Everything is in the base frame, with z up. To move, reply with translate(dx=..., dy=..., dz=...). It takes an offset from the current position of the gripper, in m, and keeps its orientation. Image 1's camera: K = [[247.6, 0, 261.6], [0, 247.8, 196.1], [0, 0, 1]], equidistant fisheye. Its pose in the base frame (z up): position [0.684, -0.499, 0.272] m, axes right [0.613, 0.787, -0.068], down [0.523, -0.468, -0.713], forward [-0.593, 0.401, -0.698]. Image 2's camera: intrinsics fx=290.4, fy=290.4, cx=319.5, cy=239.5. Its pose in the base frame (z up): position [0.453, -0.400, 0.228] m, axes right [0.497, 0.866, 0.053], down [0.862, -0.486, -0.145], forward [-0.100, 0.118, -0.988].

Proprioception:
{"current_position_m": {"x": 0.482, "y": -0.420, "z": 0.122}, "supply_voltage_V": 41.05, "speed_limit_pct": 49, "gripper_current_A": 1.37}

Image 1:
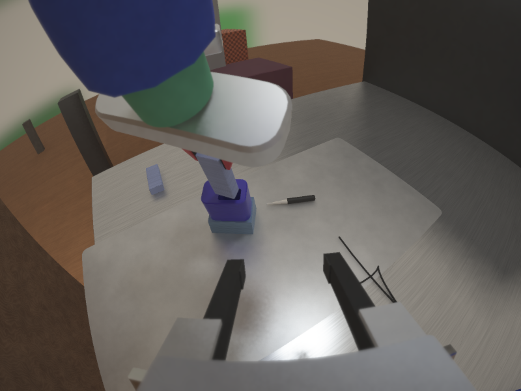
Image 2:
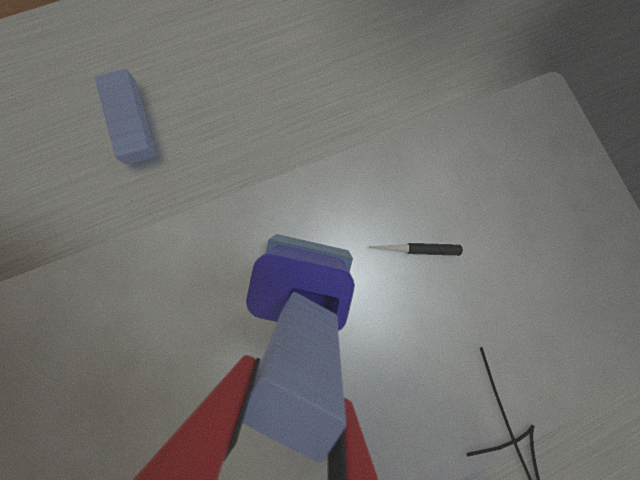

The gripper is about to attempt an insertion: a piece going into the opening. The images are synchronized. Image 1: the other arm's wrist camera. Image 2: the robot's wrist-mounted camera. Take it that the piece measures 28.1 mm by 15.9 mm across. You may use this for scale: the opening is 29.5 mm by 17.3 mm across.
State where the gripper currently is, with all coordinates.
{"x": 0.482, "y": -0.420, "z": 0.122}
